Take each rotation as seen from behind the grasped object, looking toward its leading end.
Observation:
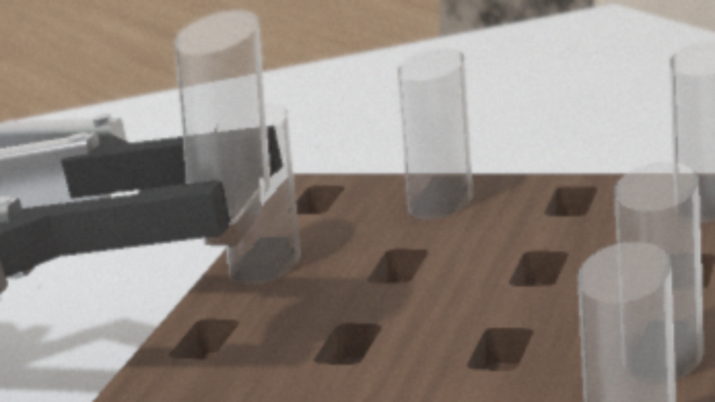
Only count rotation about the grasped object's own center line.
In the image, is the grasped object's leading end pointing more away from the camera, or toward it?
Away
